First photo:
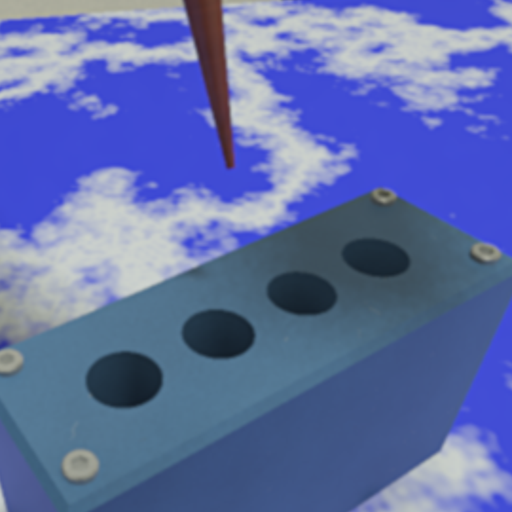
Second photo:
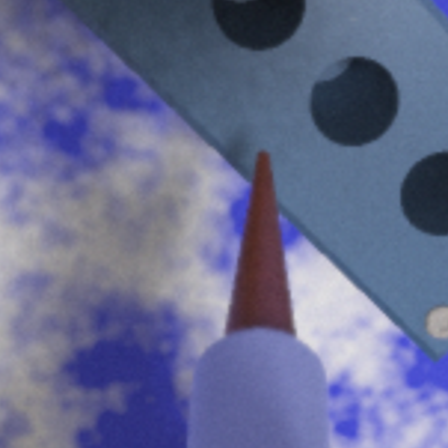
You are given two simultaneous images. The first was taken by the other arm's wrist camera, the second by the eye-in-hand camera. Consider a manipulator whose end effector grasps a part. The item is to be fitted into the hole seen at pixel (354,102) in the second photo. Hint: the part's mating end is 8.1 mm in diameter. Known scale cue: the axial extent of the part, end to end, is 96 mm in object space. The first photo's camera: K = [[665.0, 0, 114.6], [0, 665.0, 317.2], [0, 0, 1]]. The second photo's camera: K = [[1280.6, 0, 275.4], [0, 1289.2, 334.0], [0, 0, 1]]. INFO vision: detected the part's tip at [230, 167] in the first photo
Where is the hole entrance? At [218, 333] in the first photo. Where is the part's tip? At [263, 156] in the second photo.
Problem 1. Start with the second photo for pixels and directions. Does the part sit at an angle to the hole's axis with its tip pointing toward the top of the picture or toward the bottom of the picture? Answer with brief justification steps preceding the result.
Tip at [263, 156]
50 mm back along its center line: [258, 431]
If it were straight, that would be at [307, 315]
The difference has a component of 121.7 px toward the bottom of the picture
At about 10.49 px/mm, that's 121.7 / 10.49 = 11.6 mm
Its back end leans asin(11.6 / 50) = 13° that way, so its tip points toward the top of the picture
Final answer: Up
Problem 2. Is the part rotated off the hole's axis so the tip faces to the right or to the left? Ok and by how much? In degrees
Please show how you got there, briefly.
Tip at [263, 156]
50 mm back along its center line: [258, 431]
If it were straight, that would be at [307, 315]
The difference has a component of 47.1 px to the left
At about 11.46 px/mm, that's 47.1 / 11.46 = 4.1 mm
Its back end leans asin(4.1 / 50) = 5° that way, so its tip points to the right
Final answer: Right, 5 degrees
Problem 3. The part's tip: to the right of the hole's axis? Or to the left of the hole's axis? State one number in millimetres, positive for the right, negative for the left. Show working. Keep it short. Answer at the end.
Tip at [263, 156], hole at [354, 102]
Gap along the axis ≈ 23.3 mm
Pushed straight in, it lands at [250, 111]
Its miss has a component of 104.1 px to the left
Scale that way ≈ 7.24 px/mm
Offset = 104.1 / 7.24 = 14.4 mm
Final answer: -14.4
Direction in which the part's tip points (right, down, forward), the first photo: [0.25, 0.80, 0.54]
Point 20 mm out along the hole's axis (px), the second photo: [377, 139]
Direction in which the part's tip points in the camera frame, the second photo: [0.00, -0.60, 0.80]
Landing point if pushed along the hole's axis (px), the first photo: [221, 280]
